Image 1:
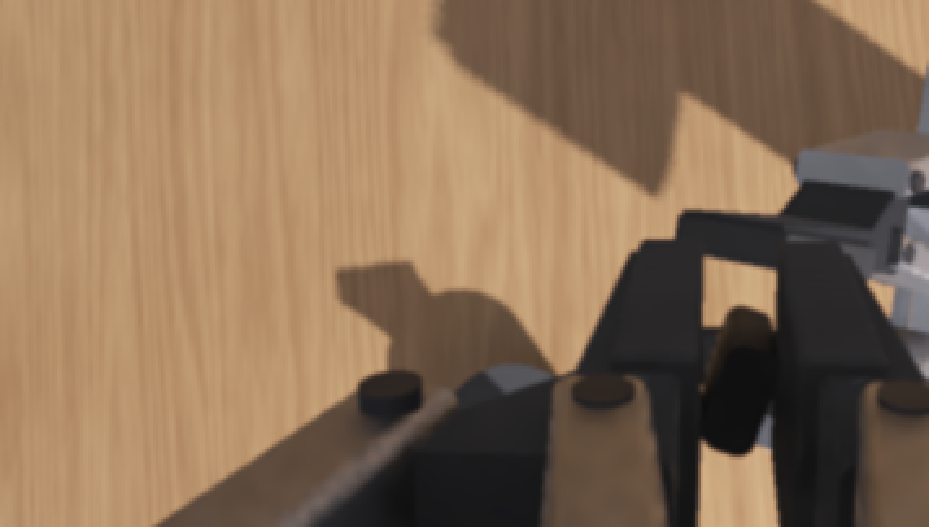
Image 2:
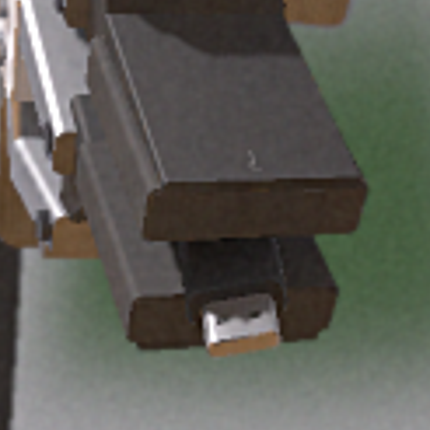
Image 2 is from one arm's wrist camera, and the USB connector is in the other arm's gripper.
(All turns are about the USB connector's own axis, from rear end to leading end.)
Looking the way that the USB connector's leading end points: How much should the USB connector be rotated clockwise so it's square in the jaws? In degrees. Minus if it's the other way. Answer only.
-18
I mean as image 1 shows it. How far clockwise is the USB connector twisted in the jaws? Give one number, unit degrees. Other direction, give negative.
18
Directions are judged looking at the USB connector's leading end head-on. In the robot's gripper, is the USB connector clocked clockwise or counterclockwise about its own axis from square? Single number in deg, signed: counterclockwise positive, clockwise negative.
18
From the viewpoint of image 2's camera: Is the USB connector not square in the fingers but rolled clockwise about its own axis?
no
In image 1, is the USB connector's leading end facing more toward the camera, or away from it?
away
